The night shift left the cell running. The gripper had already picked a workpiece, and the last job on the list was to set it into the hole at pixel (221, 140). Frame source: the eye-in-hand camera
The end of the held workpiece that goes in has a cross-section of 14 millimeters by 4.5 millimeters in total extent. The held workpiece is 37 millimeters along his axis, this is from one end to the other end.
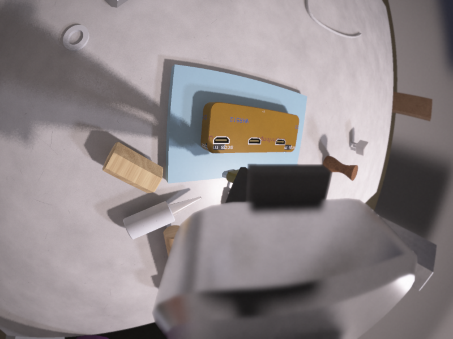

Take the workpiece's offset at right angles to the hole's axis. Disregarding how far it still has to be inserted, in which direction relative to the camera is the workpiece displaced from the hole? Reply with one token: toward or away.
away
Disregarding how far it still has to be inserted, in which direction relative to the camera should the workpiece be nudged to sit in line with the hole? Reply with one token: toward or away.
toward
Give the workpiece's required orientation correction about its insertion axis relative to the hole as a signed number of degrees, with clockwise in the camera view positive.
7°
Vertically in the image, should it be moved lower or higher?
Higher
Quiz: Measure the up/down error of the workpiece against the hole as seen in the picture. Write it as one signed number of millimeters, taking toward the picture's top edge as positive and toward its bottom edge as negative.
-23 mm
